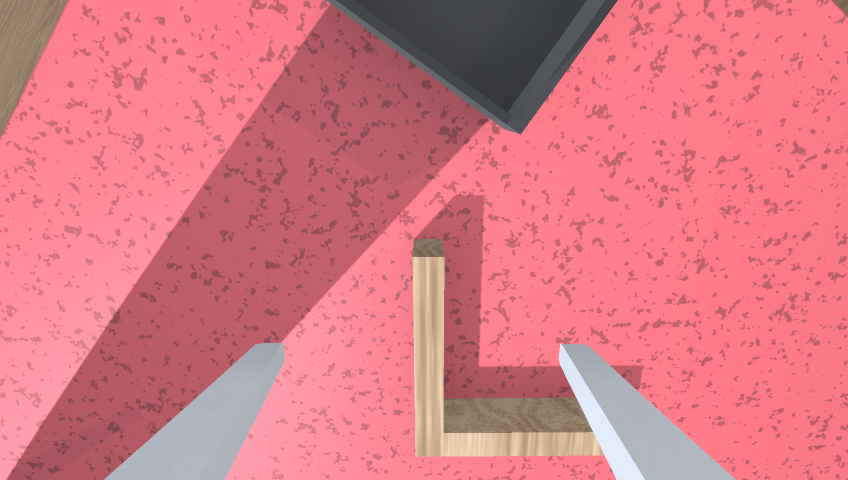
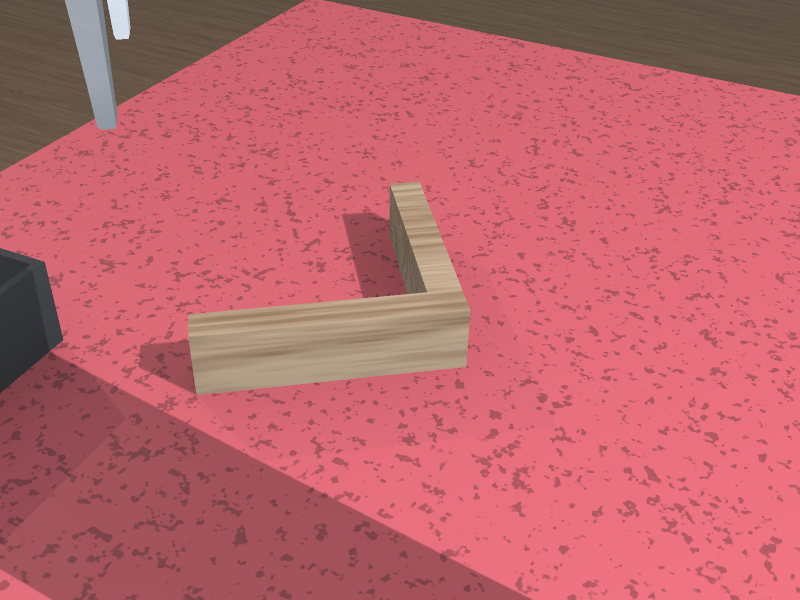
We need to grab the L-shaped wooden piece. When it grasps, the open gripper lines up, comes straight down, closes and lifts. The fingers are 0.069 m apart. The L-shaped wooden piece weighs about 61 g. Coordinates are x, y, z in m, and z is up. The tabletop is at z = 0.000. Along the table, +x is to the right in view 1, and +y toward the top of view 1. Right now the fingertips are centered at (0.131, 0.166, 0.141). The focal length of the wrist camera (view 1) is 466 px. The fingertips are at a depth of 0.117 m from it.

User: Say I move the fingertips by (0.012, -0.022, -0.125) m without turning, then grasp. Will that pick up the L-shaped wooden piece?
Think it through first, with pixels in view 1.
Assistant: Open fingertips: (380, 266) and (512, 267)
Their height above the table: 0.016 m
Way in: clear.
The fingers overlap it by 0.015 m from their tips.
Width at the pads: 0.015 m
Once gripped, the pads press on it head-on.
Weight: about 61 g
Center of mass: (472, 384), 0.075 m horizontally from the middle of where it's gripped
The pads can hold that.
Answer: Yes.
